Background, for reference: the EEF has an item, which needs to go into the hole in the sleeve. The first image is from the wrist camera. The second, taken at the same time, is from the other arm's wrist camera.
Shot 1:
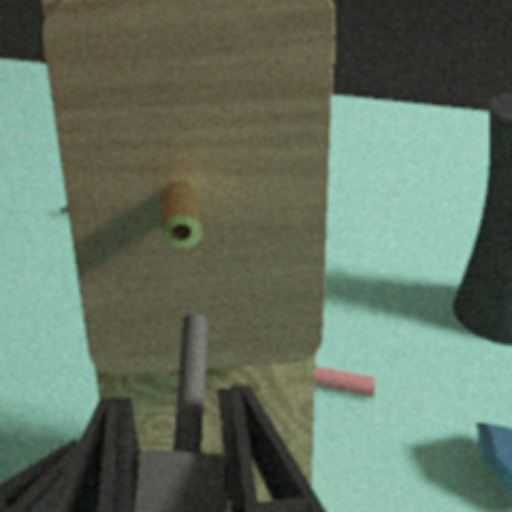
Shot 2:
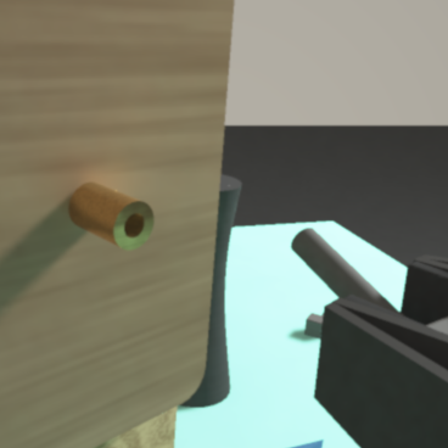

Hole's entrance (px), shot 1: (181, 232)
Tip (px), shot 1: (194, 318)
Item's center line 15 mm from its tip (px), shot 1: (190, 402)
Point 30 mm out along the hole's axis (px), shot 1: (187, 321)
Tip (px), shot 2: (301, 238)
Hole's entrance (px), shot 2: (134, 225)
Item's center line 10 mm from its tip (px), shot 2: (344, 280)
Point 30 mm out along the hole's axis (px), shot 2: (246, 276)
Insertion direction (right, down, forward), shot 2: [-0.69, -0.25, 0.68]
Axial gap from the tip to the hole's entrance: 39.3 mm
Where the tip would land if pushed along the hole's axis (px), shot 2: (141, 179)
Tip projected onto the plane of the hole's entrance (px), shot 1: (185, 200)
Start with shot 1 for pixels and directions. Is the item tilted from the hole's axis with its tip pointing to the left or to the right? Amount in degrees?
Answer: 7.7° right
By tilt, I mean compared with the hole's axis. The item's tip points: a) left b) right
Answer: b
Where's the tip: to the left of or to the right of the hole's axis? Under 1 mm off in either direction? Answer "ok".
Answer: Right
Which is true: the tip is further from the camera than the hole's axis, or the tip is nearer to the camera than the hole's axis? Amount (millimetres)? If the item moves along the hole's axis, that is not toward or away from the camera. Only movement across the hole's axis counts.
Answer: 9.4 mm nearer
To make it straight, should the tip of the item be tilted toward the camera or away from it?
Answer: The tip should be tilted 20.2° away from the camera.
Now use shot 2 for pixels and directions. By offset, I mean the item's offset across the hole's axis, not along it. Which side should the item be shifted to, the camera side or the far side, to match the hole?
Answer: The far side, 3.0 mm.
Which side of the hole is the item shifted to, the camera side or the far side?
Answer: The camera side, 3.0 mm.
